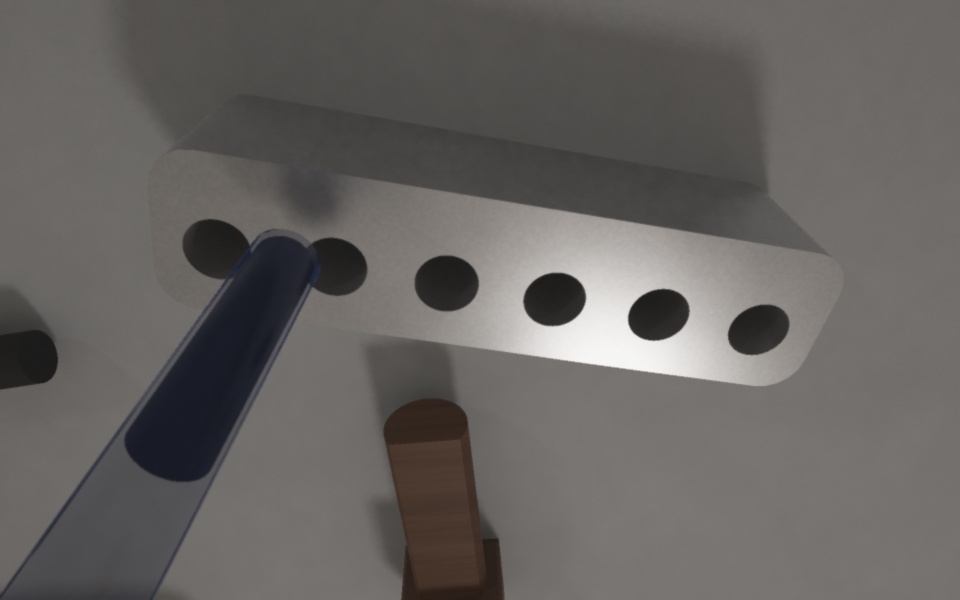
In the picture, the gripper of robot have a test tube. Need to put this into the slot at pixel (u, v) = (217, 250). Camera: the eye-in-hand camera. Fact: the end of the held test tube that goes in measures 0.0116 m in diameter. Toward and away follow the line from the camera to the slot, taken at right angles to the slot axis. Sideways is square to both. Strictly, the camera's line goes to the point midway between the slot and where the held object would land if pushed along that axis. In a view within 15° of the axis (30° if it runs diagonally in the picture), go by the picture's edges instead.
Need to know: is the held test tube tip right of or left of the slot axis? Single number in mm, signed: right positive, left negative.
10.5
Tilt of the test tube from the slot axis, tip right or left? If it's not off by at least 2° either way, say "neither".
right
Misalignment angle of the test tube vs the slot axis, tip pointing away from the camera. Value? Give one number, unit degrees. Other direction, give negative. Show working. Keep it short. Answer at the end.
Tip at (287, 257)
50 mm back along its center line: (139, 500)
If it were straight, that would be at (178, 484)
The difference has a component of 32.7 px away from the camera
At about 6.86 px/mm, that's 32.7 / 6.86 = 4.8 mm
Its rear end leans asin(4.8 / 50) = 6° that way, so its tip points toward the camera
Answer: -6
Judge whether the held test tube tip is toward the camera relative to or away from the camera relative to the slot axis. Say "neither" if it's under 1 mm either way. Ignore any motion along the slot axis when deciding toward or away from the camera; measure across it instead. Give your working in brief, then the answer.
Tip at (287, 257), slot at (217, 250)
Gap along the axis ≈ 11.8 mm
Pushed straight in, it lands at (301, 227)
Its miss has a component of 60.9 px toward the camera
Scale that way ≈ 4.8 px/mm
Offset = 60.9 / 4.8 = 12.7 mm
Answer: toward
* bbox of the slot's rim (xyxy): [182, 219, 251, 279]
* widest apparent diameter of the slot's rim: 72 px
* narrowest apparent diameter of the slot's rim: 57 px
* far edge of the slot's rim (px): (203, 274)
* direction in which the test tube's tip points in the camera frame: [0.07, -0.57, 0.82]
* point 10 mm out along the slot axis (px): (199, 276)
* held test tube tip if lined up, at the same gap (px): (195, 281)
